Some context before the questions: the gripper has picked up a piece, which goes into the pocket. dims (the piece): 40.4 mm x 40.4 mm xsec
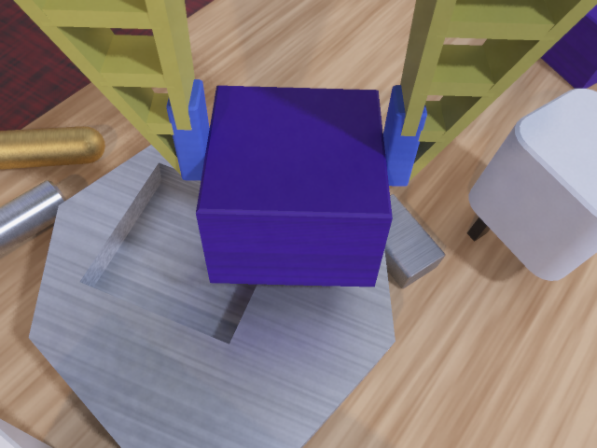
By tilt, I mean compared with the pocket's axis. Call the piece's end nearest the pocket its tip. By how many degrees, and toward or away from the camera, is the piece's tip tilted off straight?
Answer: 7 degrees, toward the camera.

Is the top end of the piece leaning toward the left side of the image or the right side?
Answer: Left side

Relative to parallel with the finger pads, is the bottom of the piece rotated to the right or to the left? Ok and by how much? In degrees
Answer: 0°

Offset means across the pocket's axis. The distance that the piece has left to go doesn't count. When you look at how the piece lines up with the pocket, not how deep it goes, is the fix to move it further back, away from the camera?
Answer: No

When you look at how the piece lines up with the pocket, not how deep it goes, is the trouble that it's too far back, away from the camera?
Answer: Yes

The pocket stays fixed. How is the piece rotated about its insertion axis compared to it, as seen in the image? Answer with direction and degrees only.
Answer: counterclockwise 20 degrees

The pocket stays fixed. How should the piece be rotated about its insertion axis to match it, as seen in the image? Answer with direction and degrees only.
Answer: clockwise 20 degrees

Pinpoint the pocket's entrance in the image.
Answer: (191, 245)

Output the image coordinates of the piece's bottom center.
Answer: (294, 221)

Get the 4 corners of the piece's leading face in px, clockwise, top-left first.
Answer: (228, 165), (362, 169), (371, 286), (213, 282)

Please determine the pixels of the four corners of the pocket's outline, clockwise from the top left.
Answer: (158, 162), (290, 213), (229, 344), (79, 281)

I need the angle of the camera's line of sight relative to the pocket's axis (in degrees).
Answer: 28°

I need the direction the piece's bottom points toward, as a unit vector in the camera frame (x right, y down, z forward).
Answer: [-0.02, 0.60, 0.80]

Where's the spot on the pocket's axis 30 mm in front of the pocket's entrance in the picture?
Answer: (183, 184)

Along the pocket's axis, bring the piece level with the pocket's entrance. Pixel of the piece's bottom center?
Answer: (290, 240)

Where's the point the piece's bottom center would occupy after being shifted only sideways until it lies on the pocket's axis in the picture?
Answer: (188, 226)

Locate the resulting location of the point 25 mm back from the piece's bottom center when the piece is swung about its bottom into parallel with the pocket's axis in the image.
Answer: (305, 166)
